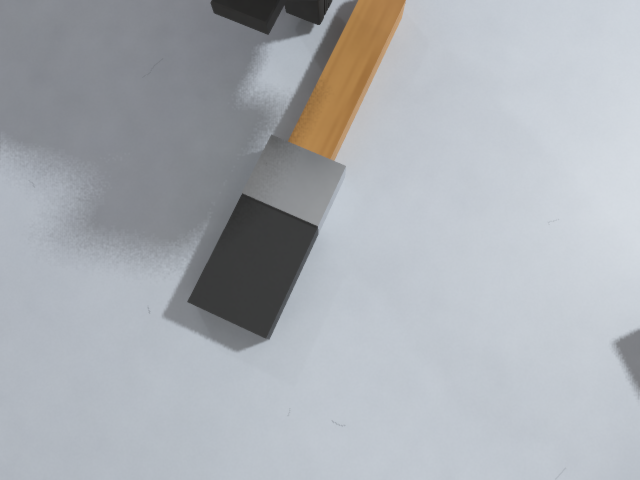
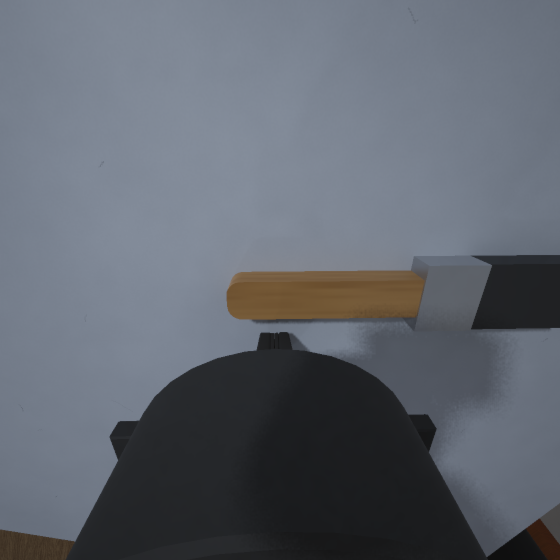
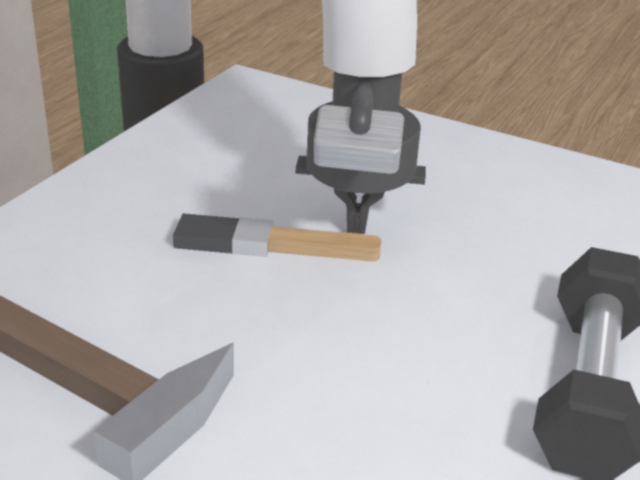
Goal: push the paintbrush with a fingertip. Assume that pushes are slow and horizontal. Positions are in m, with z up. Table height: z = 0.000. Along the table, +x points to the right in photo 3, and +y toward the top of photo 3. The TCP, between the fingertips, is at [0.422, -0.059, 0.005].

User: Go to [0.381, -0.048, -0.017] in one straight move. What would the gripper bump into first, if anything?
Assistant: The table
